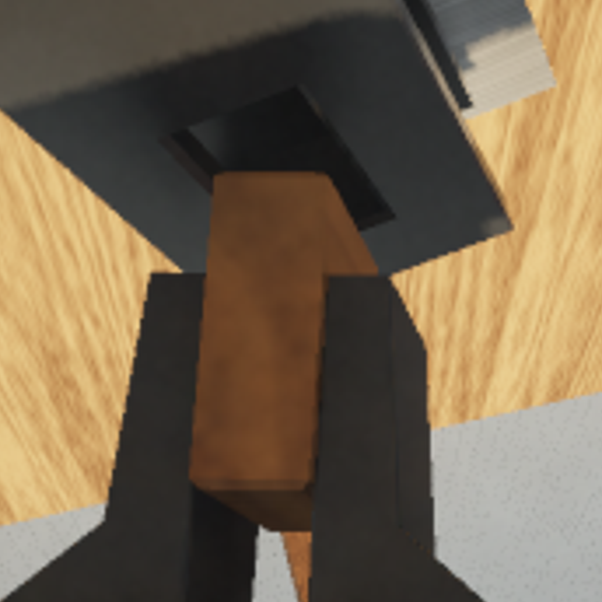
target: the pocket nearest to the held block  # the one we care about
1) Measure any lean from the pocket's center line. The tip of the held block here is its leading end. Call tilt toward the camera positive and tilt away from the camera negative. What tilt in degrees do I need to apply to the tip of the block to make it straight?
-8.1°
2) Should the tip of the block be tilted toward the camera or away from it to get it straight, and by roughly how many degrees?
Away from the camera, 8.1°
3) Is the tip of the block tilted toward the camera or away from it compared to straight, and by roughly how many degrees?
Toward the camera, 8.1°
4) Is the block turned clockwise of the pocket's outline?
Yes.
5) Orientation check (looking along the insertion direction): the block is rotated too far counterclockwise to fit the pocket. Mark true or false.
False
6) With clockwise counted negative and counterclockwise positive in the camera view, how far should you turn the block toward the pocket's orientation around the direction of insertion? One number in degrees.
+7.2°
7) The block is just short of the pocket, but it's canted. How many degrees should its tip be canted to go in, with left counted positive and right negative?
+18.3°
